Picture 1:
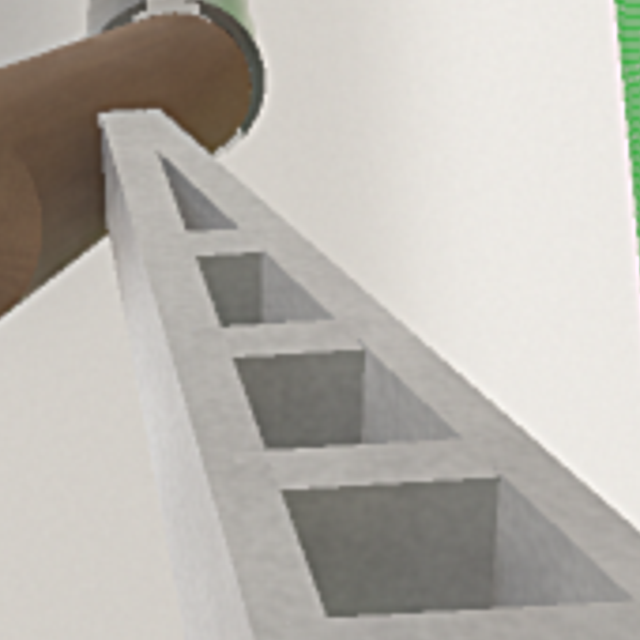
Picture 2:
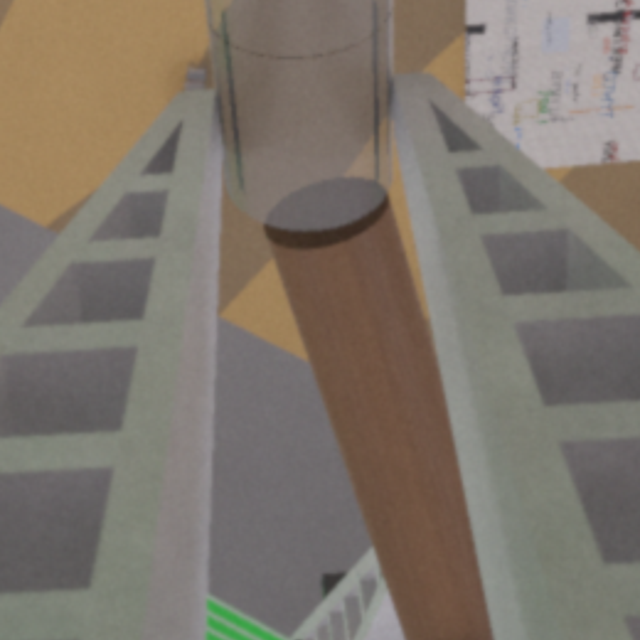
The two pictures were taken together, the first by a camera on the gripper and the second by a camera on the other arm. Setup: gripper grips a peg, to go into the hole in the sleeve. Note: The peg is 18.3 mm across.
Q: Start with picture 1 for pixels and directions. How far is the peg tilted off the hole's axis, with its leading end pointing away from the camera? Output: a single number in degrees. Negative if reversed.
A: +12.8

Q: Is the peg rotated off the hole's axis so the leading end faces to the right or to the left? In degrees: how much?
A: Right, 12.3°

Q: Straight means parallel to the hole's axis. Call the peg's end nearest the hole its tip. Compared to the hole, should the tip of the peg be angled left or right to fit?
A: Left.

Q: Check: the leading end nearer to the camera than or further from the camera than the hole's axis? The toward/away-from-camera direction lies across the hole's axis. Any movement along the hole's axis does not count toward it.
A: Nearer
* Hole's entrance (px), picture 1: (173, 84)
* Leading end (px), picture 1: (176, 87)
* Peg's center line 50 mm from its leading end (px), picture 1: (68, 144)
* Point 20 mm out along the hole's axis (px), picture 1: (177, 137)
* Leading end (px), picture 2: (325, 211)
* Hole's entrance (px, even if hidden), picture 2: (308, 172)
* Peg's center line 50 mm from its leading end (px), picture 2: (410, 477)
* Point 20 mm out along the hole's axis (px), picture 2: (314, 275)
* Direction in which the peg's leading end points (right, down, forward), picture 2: [-0.30, -0.88, -0.38]
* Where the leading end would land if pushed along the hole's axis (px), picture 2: (323, 169)
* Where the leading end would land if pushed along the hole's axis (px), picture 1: (174, 67)
